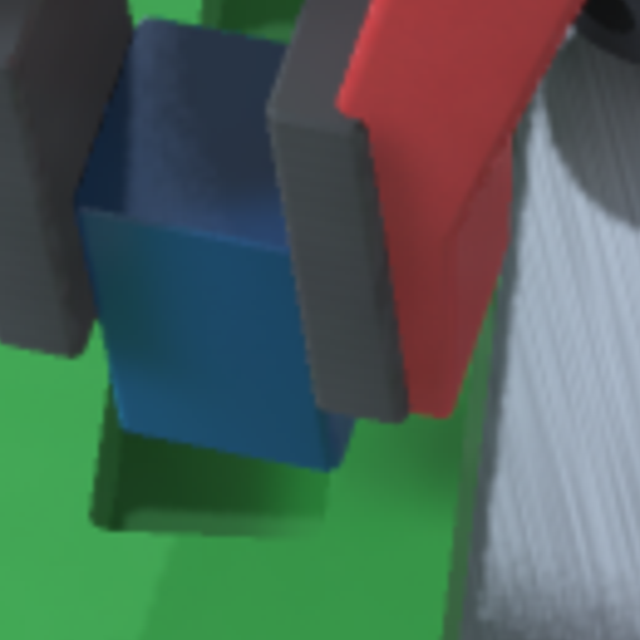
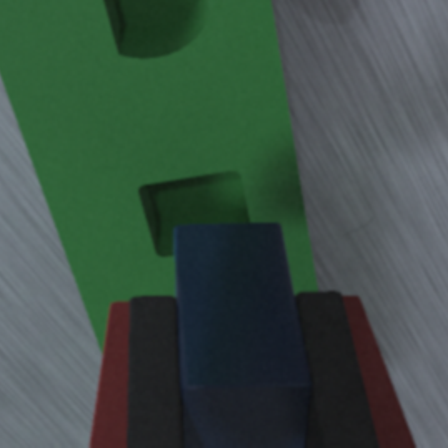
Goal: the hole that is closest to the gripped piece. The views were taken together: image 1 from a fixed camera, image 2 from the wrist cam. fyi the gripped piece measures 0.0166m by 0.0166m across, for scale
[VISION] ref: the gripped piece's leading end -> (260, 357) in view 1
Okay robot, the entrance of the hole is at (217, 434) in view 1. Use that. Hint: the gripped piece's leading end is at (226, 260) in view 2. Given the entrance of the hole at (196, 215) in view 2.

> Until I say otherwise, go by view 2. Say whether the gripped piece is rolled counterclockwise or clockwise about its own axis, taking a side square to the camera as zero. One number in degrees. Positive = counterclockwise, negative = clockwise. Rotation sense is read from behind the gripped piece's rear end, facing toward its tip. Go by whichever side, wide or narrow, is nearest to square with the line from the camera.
-5
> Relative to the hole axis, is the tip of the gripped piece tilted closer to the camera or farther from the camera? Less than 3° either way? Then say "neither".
neither
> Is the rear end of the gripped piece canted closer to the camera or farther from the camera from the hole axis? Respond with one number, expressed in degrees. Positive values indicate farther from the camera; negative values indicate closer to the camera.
0
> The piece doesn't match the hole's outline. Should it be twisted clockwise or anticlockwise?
anticlockwise
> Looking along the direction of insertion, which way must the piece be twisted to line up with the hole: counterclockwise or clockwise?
counterclockwise
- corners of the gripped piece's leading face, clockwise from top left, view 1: (183, 241), (403, 285), (339, 477), (116, 431)
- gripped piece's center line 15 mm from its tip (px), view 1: (239, 241)
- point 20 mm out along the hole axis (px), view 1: (188, 284)
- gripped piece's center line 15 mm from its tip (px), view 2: (235, 339)
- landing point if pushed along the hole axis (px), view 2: (221, 211)
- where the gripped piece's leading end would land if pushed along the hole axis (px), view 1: (274, 437)
